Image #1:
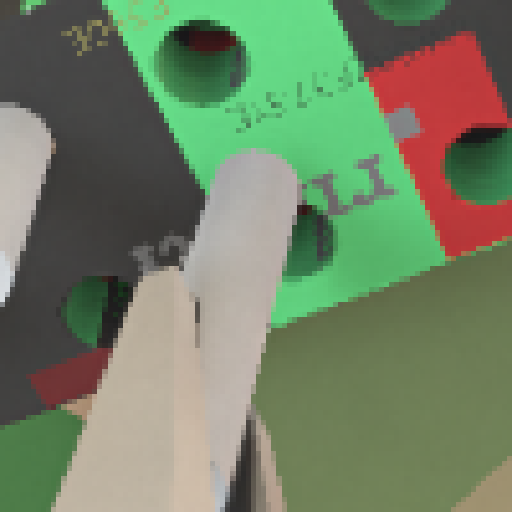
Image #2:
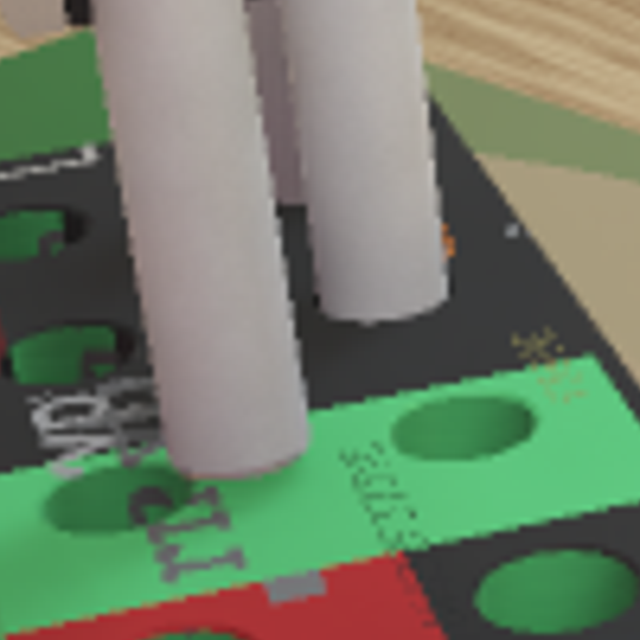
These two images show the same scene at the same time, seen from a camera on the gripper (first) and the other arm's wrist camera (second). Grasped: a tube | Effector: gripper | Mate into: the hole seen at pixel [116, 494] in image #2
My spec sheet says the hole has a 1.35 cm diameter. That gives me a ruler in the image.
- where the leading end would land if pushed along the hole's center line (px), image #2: [242, 467]
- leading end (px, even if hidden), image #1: [258, 184]
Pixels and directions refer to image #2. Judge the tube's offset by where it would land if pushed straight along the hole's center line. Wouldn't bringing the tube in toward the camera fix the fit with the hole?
Yes
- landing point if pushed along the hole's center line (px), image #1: [258, 181]
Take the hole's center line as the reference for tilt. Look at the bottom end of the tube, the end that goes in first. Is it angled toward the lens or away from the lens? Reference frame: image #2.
toward
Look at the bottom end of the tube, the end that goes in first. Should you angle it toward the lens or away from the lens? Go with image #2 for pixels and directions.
away
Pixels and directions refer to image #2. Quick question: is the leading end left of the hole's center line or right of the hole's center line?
right
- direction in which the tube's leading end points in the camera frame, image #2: [0.12, 0.93, 0.36]
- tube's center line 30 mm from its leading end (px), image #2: [187, 133]
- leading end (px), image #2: [241, 457]
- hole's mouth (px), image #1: [292, 242]
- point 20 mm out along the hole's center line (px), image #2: [81, 291]
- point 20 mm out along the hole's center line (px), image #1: [292, 313]
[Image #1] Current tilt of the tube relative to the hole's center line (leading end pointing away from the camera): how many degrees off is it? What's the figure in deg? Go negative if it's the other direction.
-3
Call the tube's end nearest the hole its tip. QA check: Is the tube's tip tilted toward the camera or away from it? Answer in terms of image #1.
The tip is tilted 3° toward the camera.
